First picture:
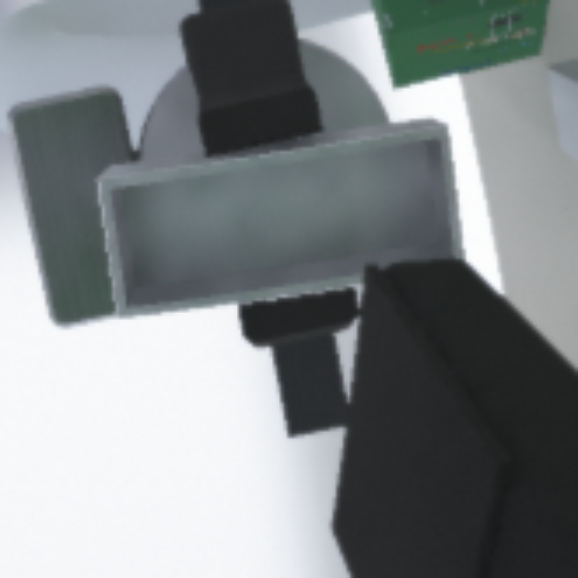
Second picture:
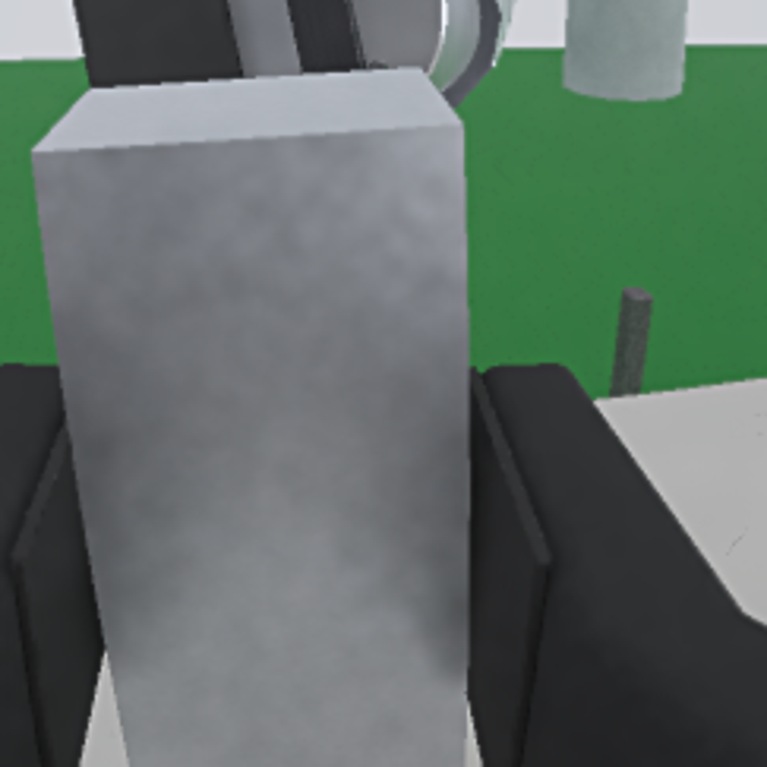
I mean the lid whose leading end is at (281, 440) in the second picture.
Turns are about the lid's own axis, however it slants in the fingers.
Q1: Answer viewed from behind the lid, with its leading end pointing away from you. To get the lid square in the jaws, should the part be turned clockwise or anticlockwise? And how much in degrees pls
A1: Clockwise, 3.9 degrees
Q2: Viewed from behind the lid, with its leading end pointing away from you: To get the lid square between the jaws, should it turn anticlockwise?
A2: No
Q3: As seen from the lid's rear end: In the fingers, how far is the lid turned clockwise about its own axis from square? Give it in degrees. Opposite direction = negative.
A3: -3.9
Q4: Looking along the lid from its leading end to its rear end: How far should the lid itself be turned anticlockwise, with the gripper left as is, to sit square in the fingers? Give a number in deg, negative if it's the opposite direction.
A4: 3.9
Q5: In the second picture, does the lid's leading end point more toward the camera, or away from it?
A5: Away
